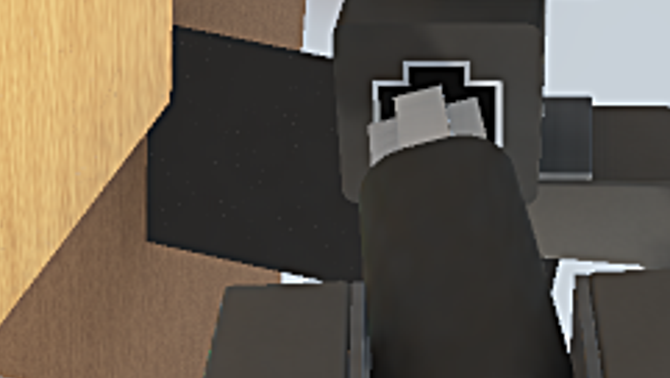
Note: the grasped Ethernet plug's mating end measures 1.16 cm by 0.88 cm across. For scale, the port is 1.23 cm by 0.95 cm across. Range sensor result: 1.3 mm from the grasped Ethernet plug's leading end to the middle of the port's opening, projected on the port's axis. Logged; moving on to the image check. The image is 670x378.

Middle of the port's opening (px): (437, 117)
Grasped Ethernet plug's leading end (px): (428, 138)
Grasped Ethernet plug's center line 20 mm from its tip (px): (443, 221)
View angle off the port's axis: 27.6°
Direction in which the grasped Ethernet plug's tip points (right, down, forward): [-0.02, -0.55, 0.83]
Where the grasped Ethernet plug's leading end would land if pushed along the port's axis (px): (430, 132)
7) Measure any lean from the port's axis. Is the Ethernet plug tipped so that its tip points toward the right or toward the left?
Its tip points toward the left.
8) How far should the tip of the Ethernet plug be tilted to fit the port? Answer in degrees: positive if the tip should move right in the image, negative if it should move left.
+8.0°
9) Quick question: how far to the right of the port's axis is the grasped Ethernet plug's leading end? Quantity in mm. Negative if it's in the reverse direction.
0
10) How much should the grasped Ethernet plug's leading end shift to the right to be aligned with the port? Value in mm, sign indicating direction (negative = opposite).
0
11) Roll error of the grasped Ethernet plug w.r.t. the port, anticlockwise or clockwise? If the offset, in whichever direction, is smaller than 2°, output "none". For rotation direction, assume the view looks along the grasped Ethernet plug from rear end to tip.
Anticlockwise
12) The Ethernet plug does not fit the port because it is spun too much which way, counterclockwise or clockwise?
counterclockwise
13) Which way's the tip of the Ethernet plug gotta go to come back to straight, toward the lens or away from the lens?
Toward
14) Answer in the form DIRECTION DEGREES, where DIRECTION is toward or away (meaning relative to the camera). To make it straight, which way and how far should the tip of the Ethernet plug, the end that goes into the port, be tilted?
toward 6.9
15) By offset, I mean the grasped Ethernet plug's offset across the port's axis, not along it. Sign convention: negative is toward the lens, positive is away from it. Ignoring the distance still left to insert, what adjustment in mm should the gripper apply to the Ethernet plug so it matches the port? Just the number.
-2
